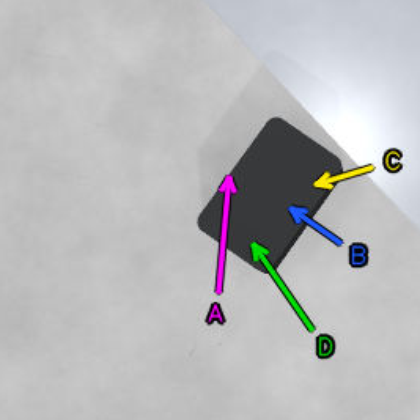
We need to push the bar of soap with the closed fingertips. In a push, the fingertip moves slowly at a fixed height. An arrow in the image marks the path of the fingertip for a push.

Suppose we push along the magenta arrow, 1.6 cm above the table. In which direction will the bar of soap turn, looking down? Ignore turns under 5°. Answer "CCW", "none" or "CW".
CW
